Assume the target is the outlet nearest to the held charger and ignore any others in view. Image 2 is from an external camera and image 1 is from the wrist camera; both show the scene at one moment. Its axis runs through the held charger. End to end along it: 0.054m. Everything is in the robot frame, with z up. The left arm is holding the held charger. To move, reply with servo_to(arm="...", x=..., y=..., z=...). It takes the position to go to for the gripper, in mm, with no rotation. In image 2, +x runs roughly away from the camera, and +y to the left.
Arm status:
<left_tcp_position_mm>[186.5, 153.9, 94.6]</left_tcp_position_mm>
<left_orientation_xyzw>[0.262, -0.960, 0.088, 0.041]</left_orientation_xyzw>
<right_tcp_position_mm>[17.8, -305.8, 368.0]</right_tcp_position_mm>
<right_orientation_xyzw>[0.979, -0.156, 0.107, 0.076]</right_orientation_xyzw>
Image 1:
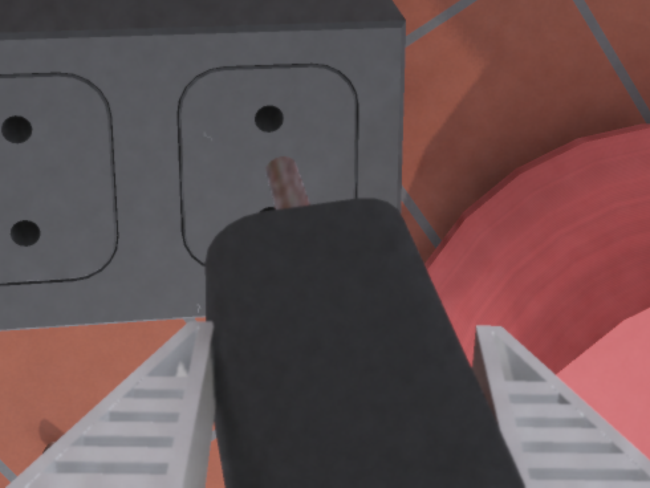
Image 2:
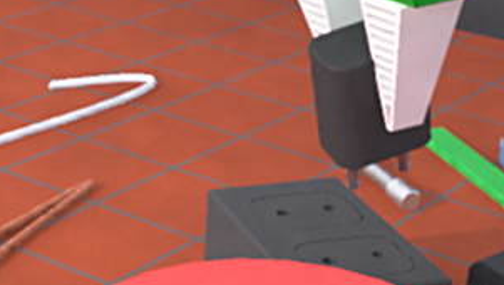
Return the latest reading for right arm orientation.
[0.979, -0.156, 0.107, 0.076]

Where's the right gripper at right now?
[17.8, -305.8, 368.0]

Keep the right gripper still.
servo_to(arm="right", x=17.8, y=-305.8, z=368.0)
